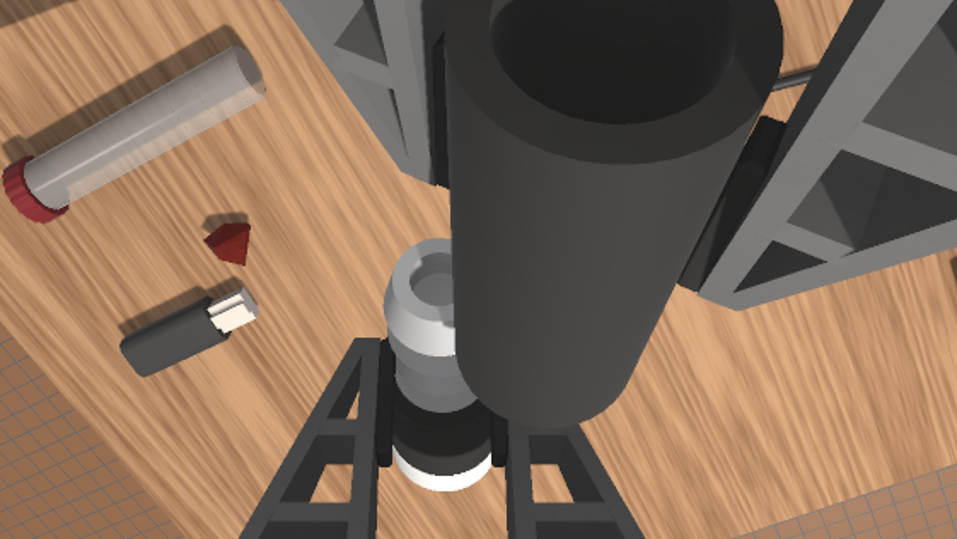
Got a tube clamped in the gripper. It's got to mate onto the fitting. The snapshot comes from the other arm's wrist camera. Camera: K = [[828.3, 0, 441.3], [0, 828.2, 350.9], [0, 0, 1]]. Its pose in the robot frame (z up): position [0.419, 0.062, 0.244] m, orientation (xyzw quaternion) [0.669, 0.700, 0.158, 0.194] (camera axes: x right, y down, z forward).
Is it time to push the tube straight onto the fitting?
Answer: Not yet. Move the tube 12.6 mm left and 7.4 mm away from the camera. Then slide it straight on.
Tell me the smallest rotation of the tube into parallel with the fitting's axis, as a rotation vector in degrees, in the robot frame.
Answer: [-1, 0, -1]
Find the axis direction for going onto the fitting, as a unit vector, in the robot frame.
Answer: [0.79, 0.00, -0.61]
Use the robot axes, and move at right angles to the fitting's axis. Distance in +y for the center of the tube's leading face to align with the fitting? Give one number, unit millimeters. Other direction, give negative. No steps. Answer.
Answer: -12.3
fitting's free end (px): [439, 279]
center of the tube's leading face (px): [544, 343]
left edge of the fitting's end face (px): [392, 274]
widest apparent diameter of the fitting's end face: 95 px
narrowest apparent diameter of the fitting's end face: 83 px
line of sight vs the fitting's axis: 28°
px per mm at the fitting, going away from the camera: 7.6
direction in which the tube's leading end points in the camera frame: [0.03, 0.40, 0.92]
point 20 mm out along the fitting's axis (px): [436, 178]
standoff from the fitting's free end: 0.9 mm
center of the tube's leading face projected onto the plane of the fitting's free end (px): [543, 346]
